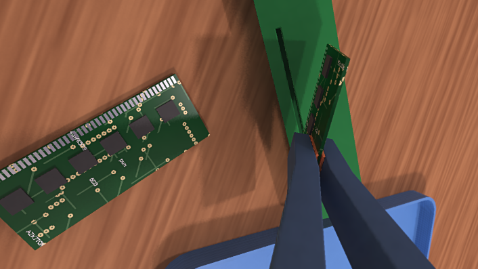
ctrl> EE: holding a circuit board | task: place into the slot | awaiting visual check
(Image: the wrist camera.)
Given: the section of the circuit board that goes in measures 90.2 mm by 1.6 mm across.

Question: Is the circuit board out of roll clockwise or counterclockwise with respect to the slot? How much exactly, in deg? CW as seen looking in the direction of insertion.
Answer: clockwise, 25°
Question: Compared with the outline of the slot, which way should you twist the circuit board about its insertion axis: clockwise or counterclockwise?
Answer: Twist it counterclockwise.
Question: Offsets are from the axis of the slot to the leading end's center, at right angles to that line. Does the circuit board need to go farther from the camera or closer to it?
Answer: Closer to the camera, by 7.0 mm.
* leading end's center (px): (305, 130)
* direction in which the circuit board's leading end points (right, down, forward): [0.01, -0.36, 0.93]
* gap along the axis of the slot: 7.7 mm
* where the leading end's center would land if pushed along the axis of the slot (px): (303, 125)
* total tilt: 0°
